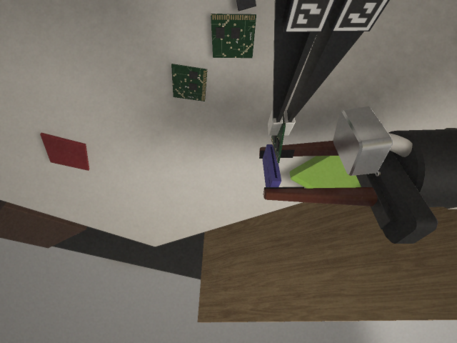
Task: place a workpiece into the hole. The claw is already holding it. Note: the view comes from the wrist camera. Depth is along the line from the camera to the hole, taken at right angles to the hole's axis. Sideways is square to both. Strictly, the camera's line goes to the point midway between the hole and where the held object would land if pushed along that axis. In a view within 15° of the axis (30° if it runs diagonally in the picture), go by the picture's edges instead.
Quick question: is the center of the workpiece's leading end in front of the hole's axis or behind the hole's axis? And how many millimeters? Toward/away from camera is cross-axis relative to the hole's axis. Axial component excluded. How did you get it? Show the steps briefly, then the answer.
Leading end at (274,150), hole at (273,161)
Gap along the axis ≈ 5.9 mm
Pushed straight in, it lands at (273,155)
Its miss has a component of 6.1 px away from the viewer
Scale that way ≈ 0.73 px/mm
Offset = 6.1 / 0.73 = 8.4 mm
=> Behind, 8.4 mm
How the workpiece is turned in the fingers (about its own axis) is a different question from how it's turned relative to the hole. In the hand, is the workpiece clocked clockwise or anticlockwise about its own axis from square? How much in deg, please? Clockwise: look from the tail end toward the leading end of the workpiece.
0°
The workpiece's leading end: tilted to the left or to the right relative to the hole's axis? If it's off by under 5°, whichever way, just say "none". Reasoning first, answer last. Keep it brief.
Leading end at (274,150)
10 mm back along its center line: (276,141)
If it were straight, that would be at (277,143)
The difference has a component of 1.7 px to the left
At about 1.09 px/mm, that's 1.7 / 1.09 = 1.6 mm
Its tail end leans asin(1.6 / 10) = 9° that way, so its leading end points to the right
=> Right
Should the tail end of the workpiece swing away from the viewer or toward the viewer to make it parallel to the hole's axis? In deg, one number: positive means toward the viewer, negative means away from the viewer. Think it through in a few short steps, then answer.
Leading end at (274,150)
10 mm back along its center line: (276,141)
If it were straight, that would be at (277,143)
The difference has a component of 1.0 px away from the viewer
At about 0.71 px/mm, that's 1.0 / 0.71 = 1.4 mm
Its tail end leans asin(1.4 / 10) = 8° that way, so its leading end points toward the viewer
=> 8
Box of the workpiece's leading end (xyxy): [271, 139, 279, 163]
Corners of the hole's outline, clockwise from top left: (270,146), (272,146), (277,178), (275,178)
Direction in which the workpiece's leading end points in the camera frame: [0.01, 0.77, 0.64]
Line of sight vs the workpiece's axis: 56°
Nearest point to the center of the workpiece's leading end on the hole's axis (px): (275,157)
